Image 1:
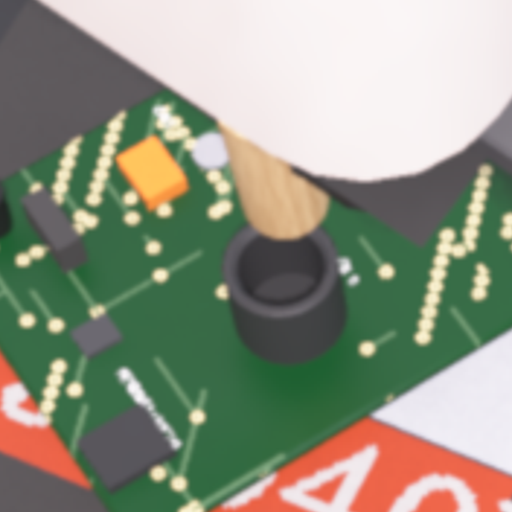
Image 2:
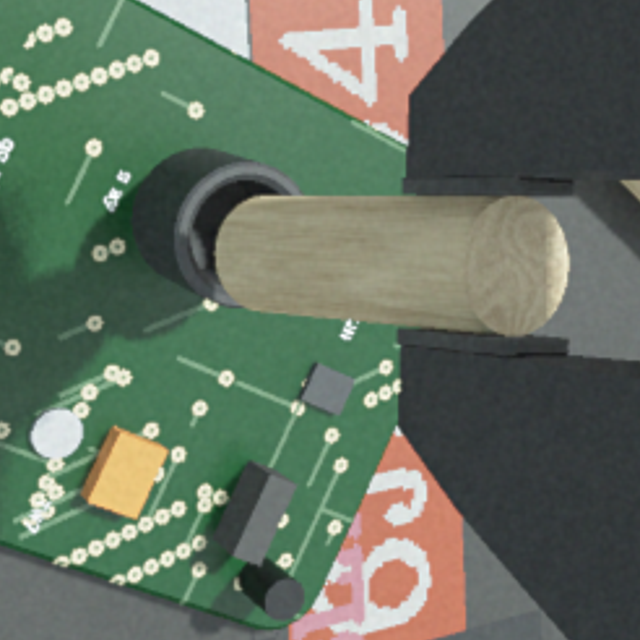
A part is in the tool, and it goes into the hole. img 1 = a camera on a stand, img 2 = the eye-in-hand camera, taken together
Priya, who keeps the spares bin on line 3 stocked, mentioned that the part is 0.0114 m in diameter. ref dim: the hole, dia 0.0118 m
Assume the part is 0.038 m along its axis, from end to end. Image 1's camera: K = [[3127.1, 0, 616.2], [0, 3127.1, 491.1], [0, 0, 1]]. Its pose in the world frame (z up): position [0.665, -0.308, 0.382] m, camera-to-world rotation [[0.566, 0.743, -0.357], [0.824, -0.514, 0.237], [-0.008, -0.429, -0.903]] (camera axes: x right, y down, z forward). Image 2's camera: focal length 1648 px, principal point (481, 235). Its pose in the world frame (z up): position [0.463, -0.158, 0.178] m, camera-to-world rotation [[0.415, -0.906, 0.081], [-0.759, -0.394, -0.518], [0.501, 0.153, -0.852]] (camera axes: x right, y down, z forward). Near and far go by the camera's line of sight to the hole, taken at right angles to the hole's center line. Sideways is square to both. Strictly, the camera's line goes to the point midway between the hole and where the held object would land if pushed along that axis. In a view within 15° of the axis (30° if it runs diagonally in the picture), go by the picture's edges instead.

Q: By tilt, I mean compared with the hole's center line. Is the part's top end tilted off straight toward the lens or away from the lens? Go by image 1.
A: Toward the lens, 12 degrees.

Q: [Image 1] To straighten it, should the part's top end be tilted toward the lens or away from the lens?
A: Away from the lens, 12 degrees.

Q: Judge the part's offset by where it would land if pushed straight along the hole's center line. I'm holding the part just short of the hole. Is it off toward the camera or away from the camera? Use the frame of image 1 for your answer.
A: It's off away from the camera.

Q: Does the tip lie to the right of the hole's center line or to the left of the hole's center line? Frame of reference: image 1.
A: right

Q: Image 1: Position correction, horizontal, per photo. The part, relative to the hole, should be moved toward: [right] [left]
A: Left

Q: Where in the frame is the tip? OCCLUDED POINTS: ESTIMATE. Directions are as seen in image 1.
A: (285, 197)

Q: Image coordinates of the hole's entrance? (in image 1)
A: (280, 263)

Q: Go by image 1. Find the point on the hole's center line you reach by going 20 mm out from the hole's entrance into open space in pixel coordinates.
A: (263, 186)

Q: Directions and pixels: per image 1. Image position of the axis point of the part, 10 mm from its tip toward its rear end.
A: (278, 172)

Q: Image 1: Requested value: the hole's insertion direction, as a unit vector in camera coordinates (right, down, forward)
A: [0.01, 0.43, 0.90]

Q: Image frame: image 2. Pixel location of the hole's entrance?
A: (246, 236)

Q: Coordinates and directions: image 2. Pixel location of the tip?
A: (265, 253)

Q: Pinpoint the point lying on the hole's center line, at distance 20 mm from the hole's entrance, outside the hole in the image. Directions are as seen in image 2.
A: (325, 268)

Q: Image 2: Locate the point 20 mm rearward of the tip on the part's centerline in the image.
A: (386, 259)

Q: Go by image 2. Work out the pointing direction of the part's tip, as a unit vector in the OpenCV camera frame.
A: [-0.64, -0.02, 0.77]

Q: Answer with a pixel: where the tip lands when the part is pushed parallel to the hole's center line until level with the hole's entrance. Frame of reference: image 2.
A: (217, 233)

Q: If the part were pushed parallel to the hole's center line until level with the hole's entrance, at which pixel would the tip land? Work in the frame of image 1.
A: (295, 246)

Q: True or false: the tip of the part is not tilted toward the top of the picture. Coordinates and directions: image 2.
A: True

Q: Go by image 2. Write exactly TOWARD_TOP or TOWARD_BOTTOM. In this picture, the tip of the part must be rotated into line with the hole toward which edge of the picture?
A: TOWARD_TOP
